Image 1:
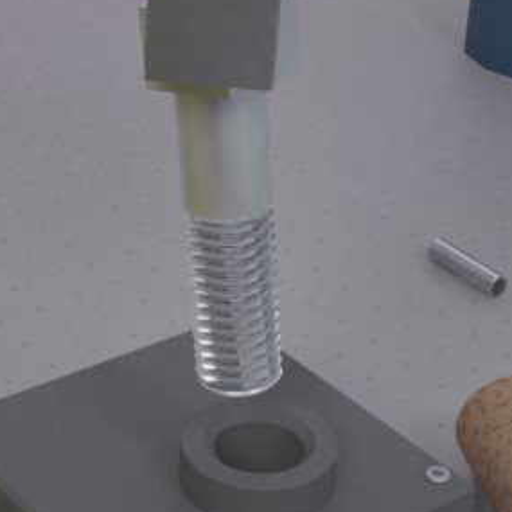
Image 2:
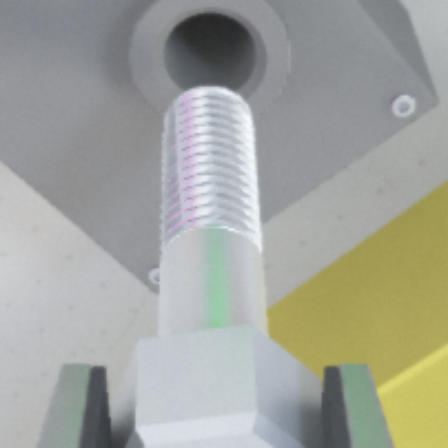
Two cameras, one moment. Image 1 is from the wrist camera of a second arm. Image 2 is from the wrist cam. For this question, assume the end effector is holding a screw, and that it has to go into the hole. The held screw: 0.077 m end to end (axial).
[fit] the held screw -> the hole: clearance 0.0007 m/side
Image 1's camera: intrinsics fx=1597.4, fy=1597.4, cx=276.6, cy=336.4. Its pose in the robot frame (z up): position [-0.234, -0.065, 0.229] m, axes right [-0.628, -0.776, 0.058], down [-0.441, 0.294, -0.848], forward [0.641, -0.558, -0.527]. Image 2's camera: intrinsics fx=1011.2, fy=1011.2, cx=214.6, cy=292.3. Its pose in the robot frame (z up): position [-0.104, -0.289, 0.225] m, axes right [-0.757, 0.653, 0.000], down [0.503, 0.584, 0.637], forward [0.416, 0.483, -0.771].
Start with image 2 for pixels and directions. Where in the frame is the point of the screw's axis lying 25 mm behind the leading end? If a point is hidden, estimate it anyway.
(210, 214)
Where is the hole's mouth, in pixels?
(209, 61)
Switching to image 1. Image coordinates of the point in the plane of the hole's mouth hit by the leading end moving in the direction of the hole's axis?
(235, 437)
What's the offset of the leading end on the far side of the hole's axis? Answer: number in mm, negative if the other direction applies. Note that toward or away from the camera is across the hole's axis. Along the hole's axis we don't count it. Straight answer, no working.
+0.2
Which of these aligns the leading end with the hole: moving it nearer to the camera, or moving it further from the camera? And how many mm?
Nearer, 0.2 mm
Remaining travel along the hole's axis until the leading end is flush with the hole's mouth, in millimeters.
14.1 mm
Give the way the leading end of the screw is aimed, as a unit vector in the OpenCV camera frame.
[0.04, 0.84, 0.54]
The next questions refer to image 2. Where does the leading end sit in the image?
(208, 121)
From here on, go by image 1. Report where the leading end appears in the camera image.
(239, 375)
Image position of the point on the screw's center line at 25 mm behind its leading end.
(231, 257)
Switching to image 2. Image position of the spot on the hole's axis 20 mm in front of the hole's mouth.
(209, 115)
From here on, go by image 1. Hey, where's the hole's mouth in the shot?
(259, 439)
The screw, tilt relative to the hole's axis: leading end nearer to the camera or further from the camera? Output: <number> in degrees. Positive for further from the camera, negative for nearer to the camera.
+1
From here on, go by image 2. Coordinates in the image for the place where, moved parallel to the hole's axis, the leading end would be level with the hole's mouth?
(209, 83)
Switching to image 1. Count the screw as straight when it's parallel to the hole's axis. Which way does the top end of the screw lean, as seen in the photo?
Left
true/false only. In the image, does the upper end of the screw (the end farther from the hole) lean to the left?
true
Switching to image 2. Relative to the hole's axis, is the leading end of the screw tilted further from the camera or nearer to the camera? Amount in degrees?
Nearer, 6 degrees
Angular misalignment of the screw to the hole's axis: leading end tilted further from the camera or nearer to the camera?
Nearer
